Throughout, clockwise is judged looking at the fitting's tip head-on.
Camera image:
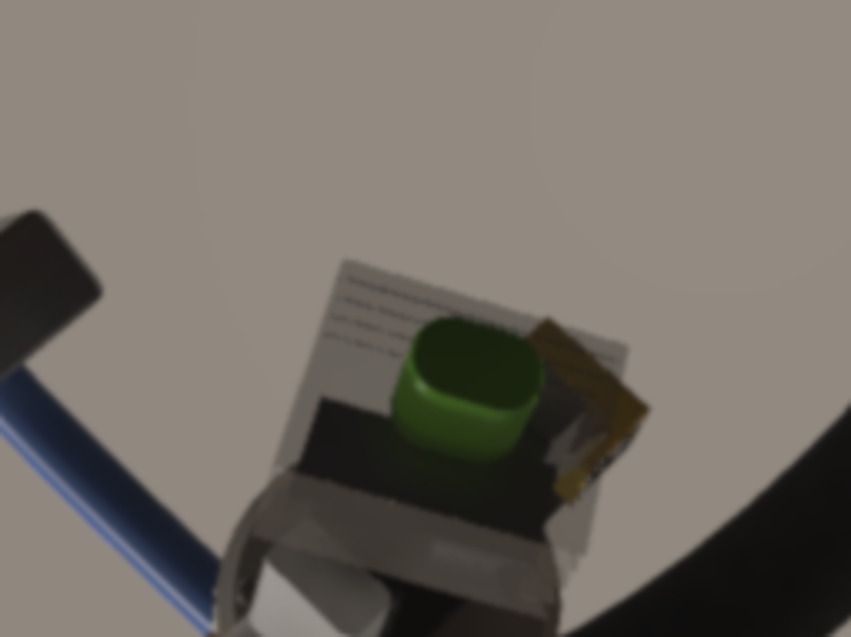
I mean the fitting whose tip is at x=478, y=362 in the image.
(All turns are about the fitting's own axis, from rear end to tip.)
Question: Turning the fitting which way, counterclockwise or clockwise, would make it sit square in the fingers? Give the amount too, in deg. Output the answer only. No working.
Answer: clockwise, 29°

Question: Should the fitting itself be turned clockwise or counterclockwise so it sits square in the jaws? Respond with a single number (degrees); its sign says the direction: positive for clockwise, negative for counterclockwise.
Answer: 29
